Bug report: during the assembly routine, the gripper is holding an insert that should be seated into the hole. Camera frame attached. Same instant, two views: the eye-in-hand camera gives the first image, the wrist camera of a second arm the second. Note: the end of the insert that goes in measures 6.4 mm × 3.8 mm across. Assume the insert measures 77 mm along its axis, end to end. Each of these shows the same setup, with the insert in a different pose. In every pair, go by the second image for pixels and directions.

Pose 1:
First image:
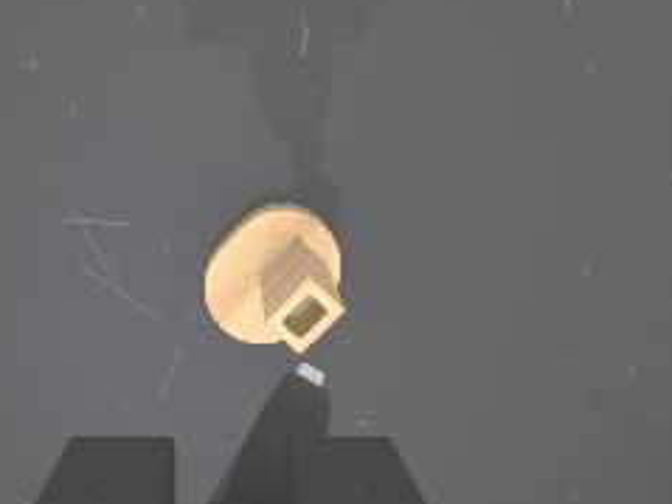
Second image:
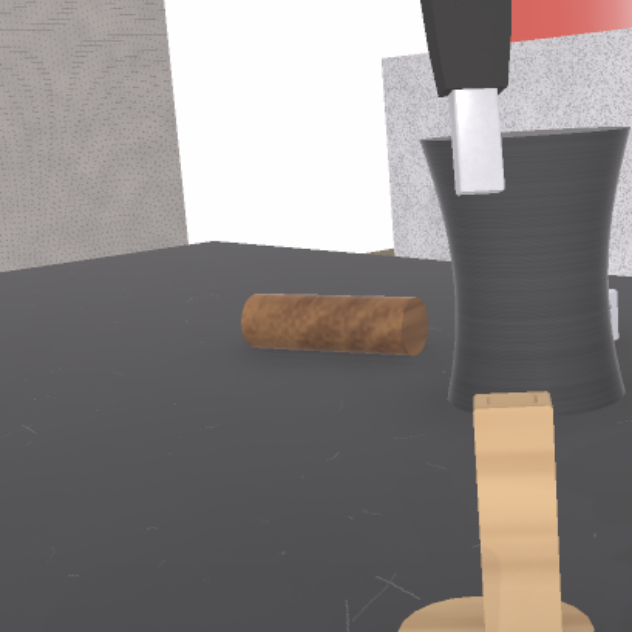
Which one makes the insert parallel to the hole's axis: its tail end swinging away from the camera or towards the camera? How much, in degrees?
towards, 11°
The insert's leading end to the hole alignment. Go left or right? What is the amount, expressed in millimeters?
right, 3.1 mm
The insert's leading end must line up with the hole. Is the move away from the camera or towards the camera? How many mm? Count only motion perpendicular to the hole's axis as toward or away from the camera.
0.0 mm
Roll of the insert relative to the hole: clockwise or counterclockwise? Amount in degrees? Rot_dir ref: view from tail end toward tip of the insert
counterclockwise, 14°

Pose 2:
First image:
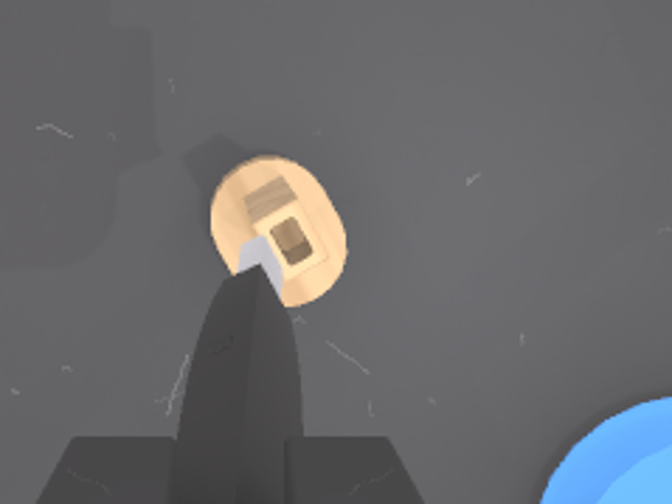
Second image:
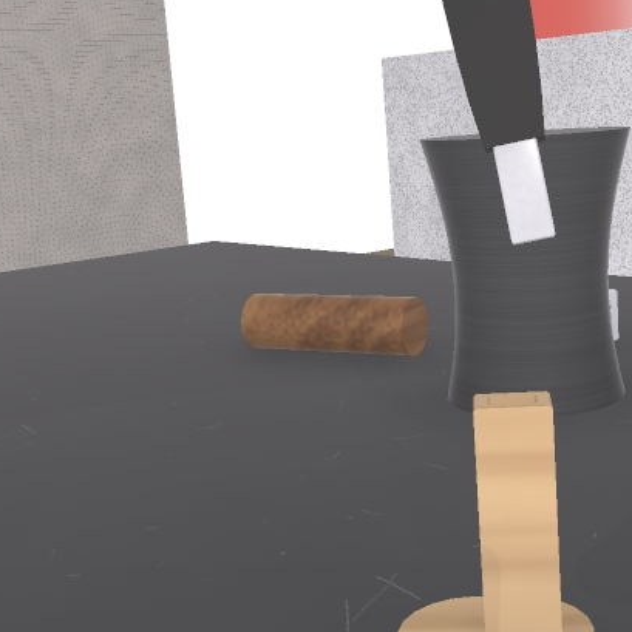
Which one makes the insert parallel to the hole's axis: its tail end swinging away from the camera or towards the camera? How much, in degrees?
towards, 11°
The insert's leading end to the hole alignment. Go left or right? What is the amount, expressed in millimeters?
left, 4.2 mm
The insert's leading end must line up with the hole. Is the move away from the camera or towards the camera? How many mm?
towards, 4.7 mm
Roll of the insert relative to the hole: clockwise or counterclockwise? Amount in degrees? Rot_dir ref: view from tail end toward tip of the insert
clockwise, 3°

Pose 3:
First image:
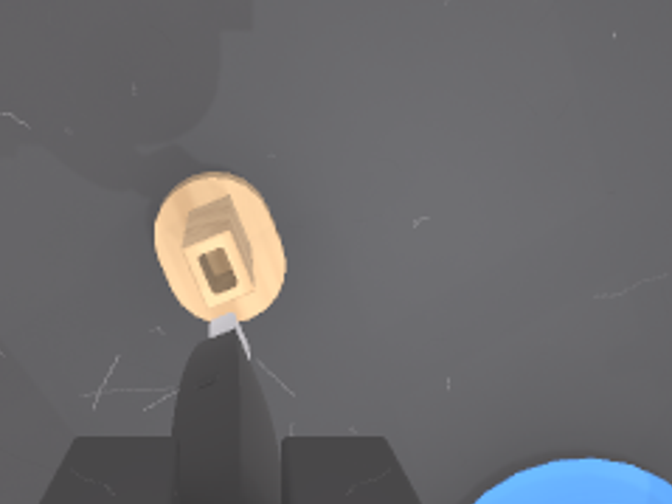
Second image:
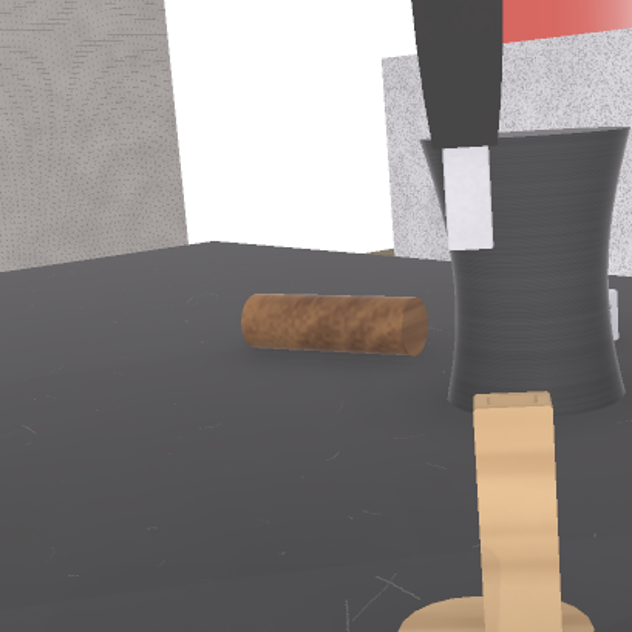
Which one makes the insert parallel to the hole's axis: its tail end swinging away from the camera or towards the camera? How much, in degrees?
0°
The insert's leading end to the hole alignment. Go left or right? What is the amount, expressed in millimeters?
right, 4.8 mm
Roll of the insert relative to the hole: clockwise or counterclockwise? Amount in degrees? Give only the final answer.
0°

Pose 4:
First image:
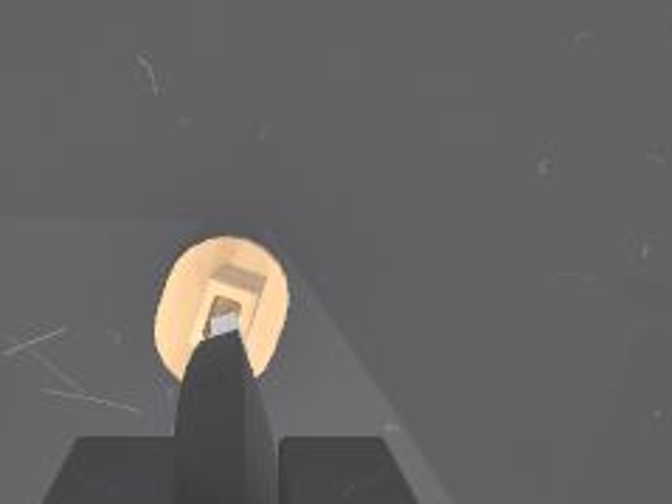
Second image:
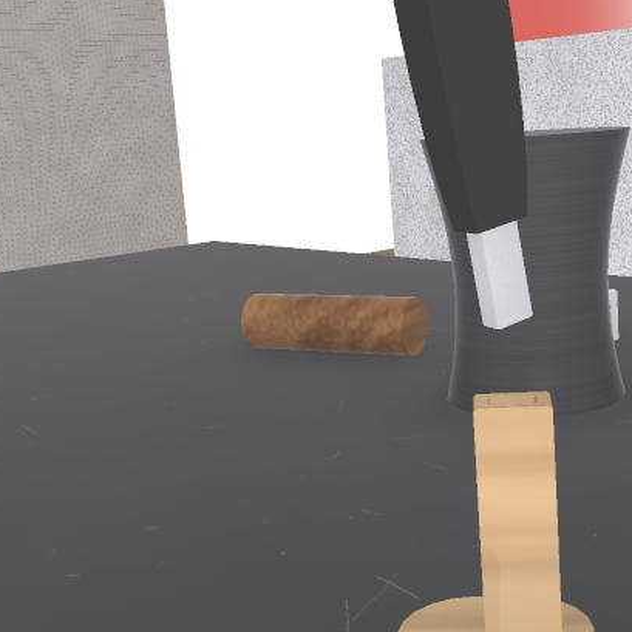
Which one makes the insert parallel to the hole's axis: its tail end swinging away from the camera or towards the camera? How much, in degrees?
away, 7°
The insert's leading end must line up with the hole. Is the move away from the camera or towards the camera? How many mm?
away, 2.2 mm
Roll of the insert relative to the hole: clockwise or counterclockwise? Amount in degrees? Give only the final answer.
counterclockwise, 37°
